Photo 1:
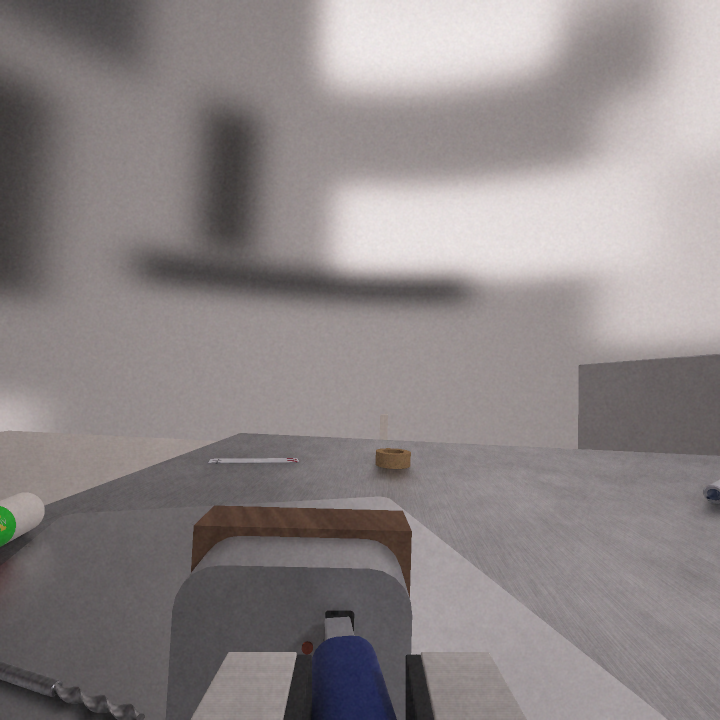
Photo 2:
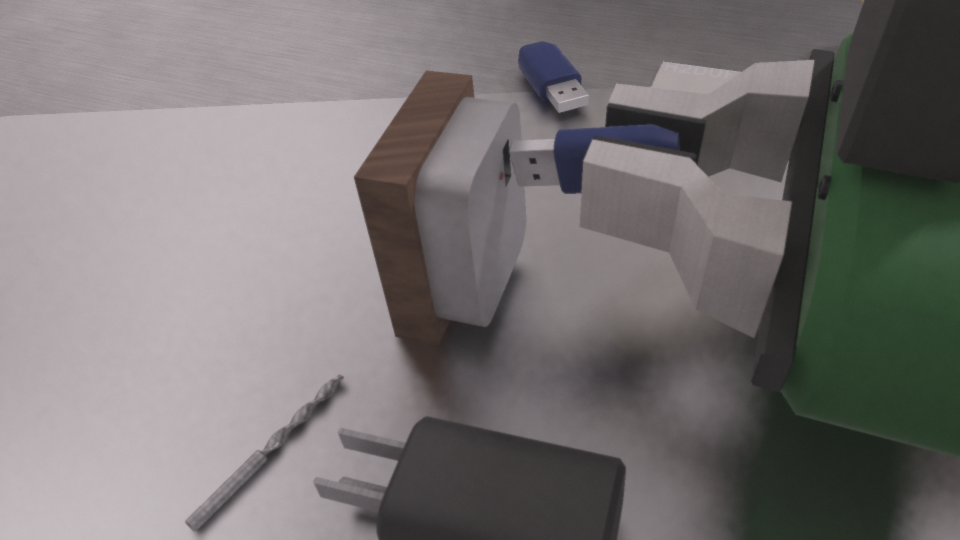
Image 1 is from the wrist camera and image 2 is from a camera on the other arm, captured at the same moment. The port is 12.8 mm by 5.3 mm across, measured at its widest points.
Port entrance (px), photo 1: [338, 647]
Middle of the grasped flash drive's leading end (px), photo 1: [337, 655]
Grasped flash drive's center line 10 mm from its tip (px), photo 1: [342, 692]
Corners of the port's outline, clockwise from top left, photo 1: [324, 610], [354, 610], [351, 685], [321, 684]
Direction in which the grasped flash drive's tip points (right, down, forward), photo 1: [-0.13, 0.19, 0.97]
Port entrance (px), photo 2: [507, 163]
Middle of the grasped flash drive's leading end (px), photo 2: [515, 164]
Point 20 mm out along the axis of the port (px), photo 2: [582, 173]
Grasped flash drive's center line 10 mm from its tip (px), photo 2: [552, 162]
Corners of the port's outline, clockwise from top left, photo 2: [508, 137], [511, 176], [505, 188], [502, 149]
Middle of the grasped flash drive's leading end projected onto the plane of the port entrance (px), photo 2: [506, 162]
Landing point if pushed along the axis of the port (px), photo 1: [337, 646]
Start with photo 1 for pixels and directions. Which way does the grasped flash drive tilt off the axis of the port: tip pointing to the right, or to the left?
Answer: Left
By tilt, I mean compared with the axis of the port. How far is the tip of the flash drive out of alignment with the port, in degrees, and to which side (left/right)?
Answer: 5 degrees, left
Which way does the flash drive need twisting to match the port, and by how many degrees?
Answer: Clockwise, 2°
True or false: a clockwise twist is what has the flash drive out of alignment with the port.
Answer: False
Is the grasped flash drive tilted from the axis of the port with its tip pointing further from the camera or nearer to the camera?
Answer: Further
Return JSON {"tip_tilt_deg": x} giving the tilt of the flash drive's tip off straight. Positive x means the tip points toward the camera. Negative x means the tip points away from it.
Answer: {"tip_tilt_deg": -8}
